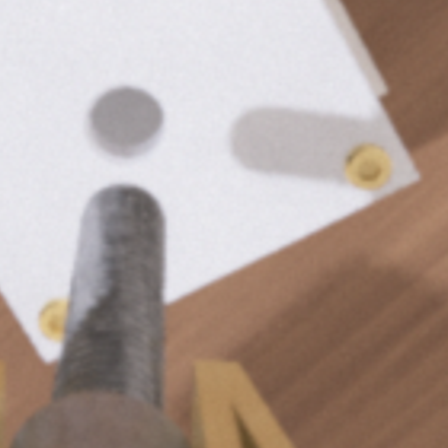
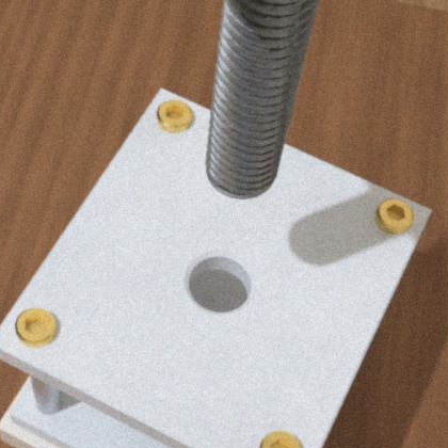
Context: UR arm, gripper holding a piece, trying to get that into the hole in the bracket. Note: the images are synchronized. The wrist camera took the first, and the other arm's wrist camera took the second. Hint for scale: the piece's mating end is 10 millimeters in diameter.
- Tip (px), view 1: (123, 220)
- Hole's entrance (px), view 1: (127, 124)
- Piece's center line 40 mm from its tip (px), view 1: (106, 417)
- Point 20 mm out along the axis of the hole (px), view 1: (127, 182)
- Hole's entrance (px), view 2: (220, 281)
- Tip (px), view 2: (240, 170)
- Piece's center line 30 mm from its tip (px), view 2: (268, 11)
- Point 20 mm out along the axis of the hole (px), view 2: (234, 218)
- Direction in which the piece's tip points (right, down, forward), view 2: [-0.02, 0.42, 0.91]
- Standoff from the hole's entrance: 32.3 mm
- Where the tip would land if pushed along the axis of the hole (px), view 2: (216, 281)
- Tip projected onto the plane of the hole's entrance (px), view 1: (123, 121)
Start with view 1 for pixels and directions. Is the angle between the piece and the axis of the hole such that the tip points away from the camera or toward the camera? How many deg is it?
0.0°
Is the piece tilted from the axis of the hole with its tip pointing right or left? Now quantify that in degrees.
Right, 2.2°
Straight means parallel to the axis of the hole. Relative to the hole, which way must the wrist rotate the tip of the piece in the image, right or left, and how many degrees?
Left, 2.2 degrees
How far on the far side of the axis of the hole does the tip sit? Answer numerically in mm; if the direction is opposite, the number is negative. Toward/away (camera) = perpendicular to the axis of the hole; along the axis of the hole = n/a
-0.5
